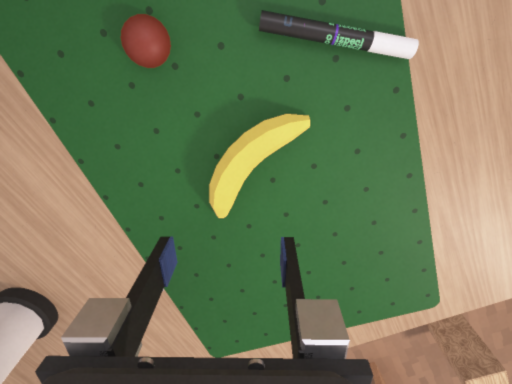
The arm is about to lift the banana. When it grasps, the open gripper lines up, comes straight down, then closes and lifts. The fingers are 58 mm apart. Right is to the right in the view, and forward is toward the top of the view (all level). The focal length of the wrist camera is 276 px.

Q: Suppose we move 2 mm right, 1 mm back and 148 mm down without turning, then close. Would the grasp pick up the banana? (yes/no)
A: no
